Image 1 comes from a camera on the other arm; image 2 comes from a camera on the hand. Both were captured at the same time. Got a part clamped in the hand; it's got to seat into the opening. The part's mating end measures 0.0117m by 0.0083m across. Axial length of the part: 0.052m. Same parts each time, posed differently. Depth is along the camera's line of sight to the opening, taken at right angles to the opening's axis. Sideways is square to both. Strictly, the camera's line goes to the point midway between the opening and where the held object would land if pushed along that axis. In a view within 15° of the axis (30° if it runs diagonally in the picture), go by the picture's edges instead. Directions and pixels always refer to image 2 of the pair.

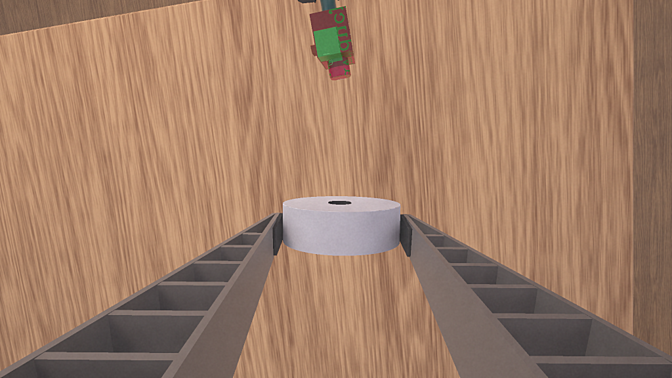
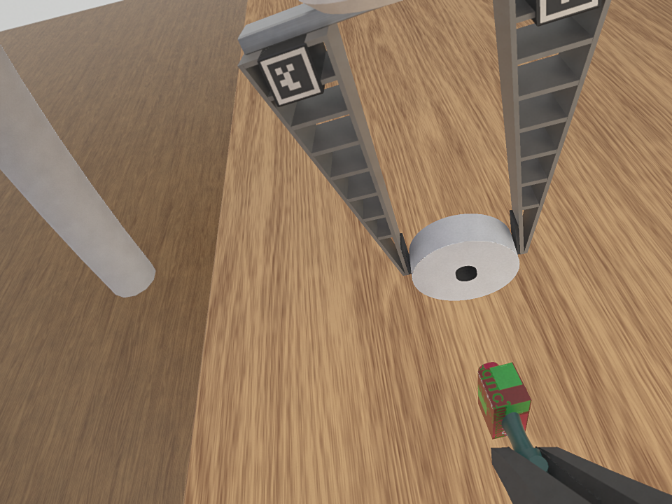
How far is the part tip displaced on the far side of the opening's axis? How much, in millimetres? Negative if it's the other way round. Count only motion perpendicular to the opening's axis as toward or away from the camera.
-7.2

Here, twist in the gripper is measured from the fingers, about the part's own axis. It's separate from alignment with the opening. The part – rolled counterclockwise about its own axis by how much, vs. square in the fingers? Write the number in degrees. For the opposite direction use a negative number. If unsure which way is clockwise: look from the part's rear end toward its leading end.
9.1
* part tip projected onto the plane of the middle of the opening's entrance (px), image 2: (465, 265)
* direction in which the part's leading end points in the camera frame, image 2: [-0.14, -0.70, 0.70]

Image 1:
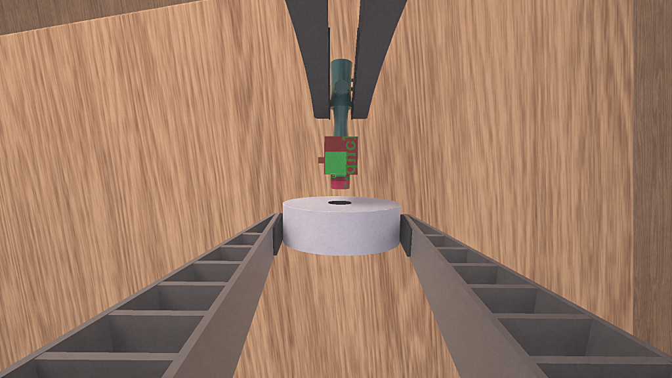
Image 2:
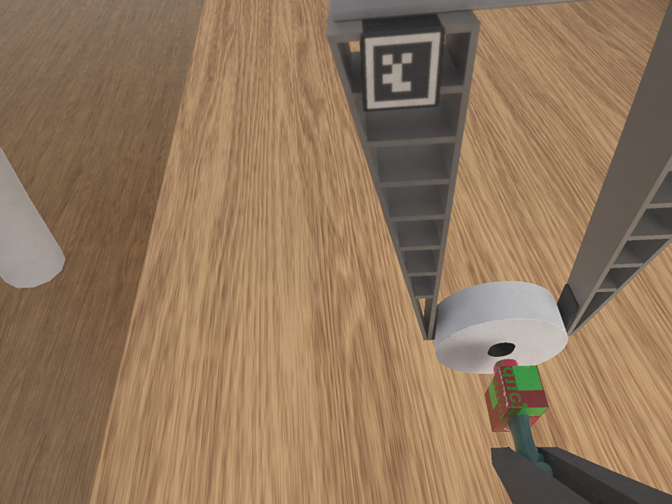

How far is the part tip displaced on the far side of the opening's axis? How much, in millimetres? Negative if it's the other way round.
0.0

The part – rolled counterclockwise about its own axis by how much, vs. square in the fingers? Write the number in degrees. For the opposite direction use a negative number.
0.0
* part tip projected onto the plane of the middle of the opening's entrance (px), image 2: (501, 349)
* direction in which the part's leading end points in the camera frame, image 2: [0.01, -0.80, 0.61]
